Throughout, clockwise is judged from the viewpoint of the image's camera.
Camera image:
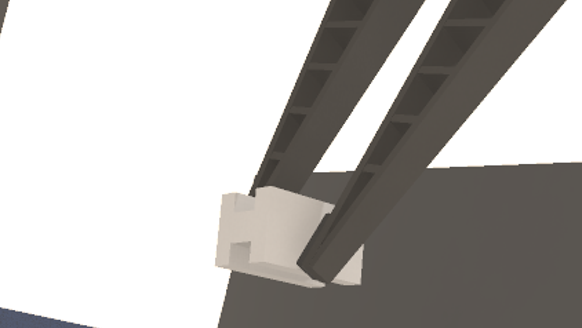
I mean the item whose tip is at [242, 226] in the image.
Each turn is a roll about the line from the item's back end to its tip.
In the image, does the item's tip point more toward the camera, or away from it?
toward
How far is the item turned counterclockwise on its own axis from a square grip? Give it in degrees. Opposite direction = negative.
13
